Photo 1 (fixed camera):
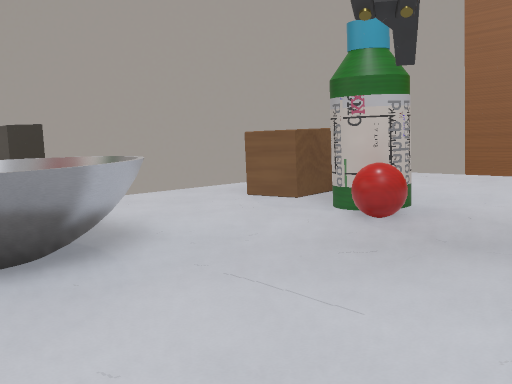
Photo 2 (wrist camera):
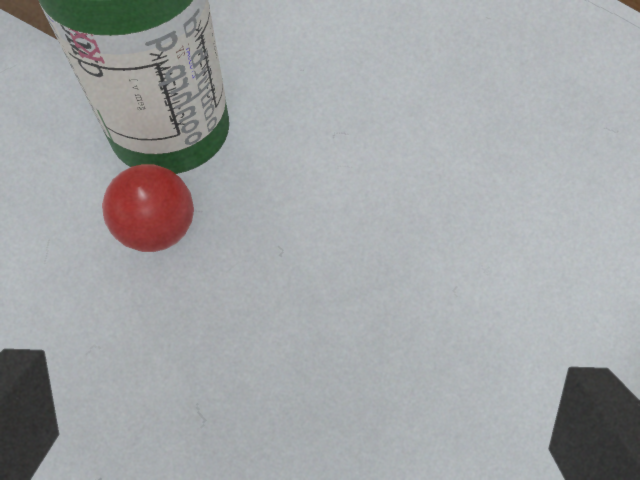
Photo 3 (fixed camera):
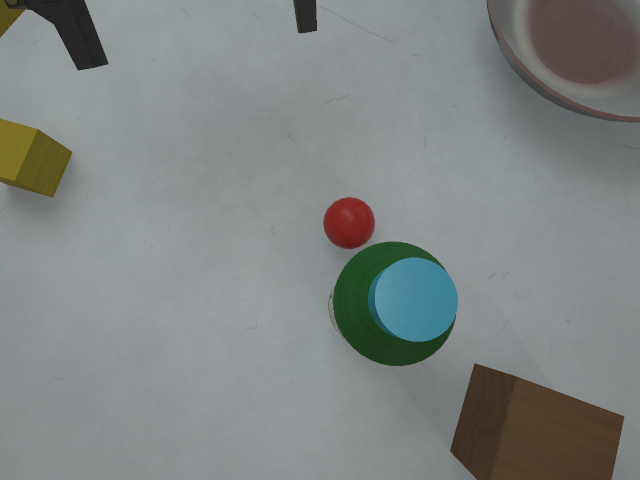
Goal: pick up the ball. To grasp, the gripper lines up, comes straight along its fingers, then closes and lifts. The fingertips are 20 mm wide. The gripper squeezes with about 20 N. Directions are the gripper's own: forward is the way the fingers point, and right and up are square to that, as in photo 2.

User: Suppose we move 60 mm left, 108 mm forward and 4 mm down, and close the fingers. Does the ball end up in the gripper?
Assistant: Yes.

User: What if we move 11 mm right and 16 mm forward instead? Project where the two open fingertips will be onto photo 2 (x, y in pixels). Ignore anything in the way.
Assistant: [136, 348] and [576, 362]

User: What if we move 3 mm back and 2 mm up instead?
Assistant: [43, 395] and [566, 411]
